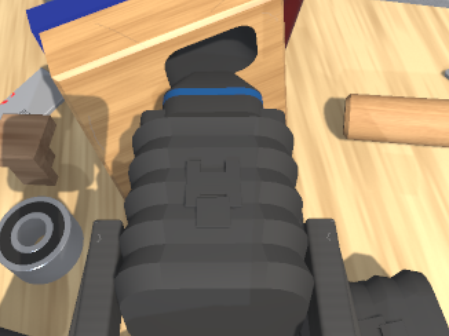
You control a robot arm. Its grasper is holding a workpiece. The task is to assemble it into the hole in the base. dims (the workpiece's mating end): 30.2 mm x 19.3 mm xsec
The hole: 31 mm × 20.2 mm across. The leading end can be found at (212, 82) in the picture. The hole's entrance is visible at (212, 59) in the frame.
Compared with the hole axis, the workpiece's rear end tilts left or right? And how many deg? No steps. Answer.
left, 19°
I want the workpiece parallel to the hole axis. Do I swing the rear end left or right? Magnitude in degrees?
right, 19°
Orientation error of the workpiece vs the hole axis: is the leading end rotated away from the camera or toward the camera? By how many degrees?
away, 11°
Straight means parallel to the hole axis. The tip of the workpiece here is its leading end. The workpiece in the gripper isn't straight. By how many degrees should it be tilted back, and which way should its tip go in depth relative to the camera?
11°, tip toward the camera
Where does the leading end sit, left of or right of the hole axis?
left
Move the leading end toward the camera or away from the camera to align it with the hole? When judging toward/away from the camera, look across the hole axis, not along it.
toward
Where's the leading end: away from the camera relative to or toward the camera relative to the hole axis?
away
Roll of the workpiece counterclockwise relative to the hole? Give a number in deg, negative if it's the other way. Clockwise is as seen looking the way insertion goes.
-9
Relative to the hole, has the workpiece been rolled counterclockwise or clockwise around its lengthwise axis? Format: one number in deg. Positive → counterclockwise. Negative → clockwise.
-9
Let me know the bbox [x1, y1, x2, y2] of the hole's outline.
[164, 25, 257, 92]
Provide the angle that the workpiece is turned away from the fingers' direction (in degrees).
0°
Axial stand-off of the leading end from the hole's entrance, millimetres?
3.5 mm
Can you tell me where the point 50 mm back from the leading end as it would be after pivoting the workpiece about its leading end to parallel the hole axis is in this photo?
(281, 210)
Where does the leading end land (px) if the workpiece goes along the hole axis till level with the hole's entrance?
(208, 75)
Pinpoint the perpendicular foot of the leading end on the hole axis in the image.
(216, 67)
